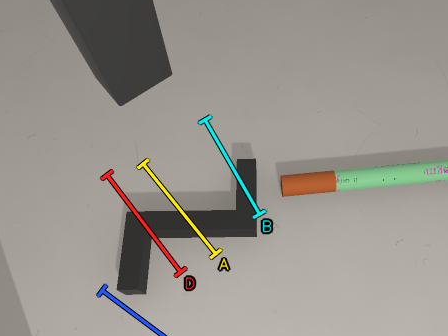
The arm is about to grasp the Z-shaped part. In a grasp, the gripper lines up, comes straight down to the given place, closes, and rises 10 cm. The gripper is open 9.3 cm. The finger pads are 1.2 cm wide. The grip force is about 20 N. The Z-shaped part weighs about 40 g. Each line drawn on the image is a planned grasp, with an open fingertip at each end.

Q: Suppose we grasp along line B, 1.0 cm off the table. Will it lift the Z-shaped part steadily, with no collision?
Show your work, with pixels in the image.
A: Open fingertips: (205, 119) and (259, 214)
Way in: a finger hits the Z-shaped part at (252, 213).
Answer: No.
